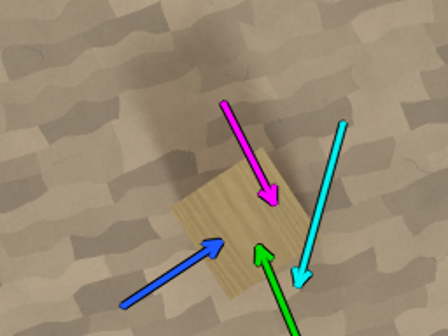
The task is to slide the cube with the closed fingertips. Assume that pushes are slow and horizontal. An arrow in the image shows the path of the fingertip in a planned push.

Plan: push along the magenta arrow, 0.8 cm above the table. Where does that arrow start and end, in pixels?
From [223, 103] to [273, 202]

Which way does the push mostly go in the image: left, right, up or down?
down

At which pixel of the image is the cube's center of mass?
[248, 222]

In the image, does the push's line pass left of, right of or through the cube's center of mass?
Right of it

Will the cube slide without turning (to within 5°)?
No
